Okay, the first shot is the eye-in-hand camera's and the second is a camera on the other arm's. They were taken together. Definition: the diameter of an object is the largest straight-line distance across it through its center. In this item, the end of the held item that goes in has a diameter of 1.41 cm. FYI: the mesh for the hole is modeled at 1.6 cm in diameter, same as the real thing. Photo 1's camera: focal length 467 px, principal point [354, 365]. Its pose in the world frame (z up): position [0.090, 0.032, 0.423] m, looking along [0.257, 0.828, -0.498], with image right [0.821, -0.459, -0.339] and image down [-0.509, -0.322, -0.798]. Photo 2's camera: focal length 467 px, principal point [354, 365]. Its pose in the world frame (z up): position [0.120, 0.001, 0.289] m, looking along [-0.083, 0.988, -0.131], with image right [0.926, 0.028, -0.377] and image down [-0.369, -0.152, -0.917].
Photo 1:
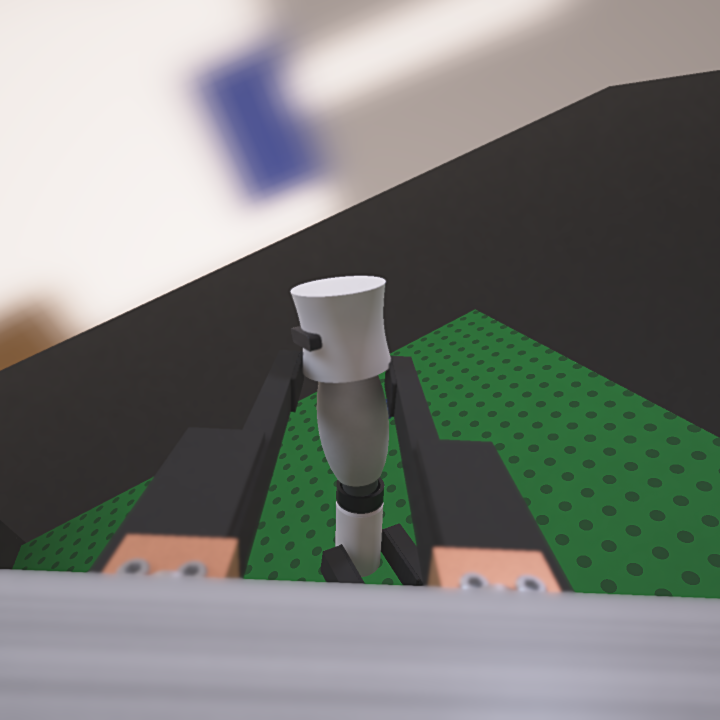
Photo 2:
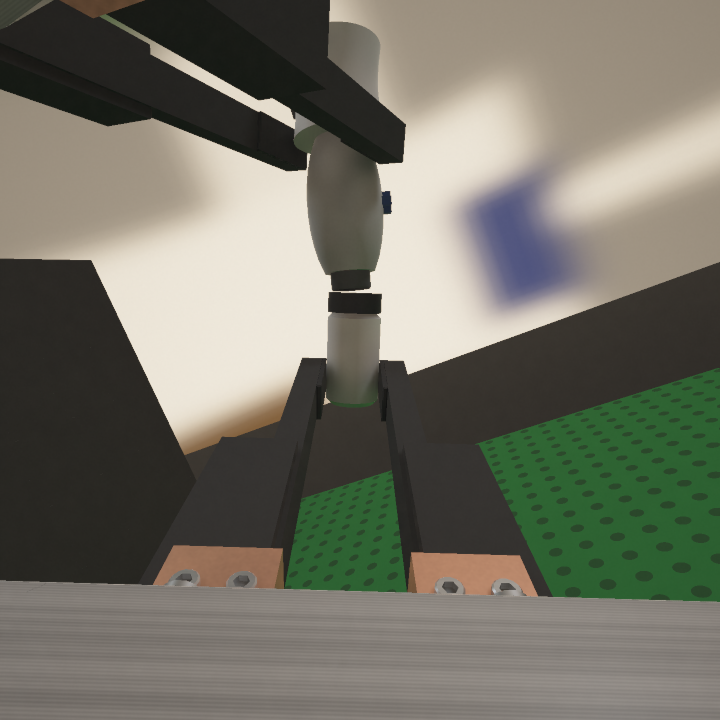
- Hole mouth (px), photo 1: [360, 483]
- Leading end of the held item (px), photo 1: [360, 485]
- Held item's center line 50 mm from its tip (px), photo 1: [347, 368]
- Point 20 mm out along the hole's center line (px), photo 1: [361, 440]
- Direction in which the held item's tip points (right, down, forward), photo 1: [0.10, 0.93, 0.35]
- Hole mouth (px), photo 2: [355, 292]
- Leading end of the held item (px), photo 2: [351, 289]
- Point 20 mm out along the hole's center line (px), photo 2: [357, 235]
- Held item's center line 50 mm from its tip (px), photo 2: [340, 143]
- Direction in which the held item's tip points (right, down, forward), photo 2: [0.08, 0.99, 0.09]
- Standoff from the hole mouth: 1.0 mm
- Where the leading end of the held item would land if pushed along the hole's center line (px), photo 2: [351, 292]
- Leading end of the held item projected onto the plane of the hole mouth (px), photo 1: [360, 488]
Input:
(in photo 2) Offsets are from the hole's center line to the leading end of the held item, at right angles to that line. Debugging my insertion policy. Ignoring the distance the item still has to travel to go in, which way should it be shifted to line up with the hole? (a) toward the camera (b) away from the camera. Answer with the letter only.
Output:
b
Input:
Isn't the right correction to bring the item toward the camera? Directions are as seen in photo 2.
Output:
No
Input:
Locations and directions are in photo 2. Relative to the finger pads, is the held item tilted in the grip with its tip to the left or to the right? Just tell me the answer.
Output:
Right
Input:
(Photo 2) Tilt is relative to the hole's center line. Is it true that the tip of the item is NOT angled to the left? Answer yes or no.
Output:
yes
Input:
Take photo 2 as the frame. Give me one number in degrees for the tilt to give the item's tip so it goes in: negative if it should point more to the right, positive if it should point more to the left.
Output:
+6°
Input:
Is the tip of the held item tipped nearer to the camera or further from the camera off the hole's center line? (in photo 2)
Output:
Nearer
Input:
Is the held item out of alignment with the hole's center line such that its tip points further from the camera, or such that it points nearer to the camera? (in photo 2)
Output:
Nearer
